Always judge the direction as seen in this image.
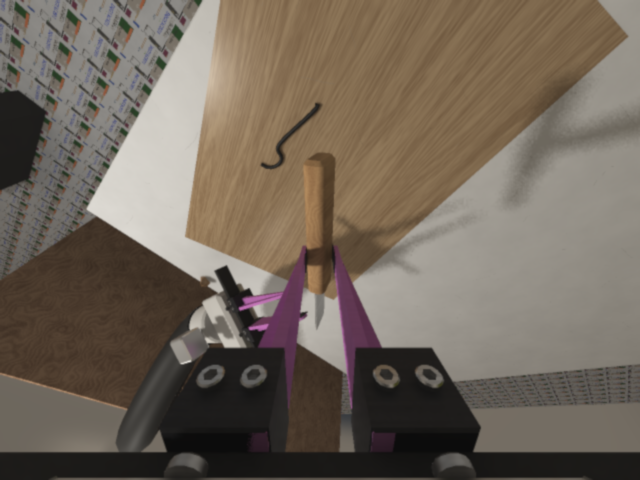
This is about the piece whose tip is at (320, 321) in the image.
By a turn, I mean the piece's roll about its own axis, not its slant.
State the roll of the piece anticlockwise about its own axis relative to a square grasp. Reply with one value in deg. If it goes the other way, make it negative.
-20.4
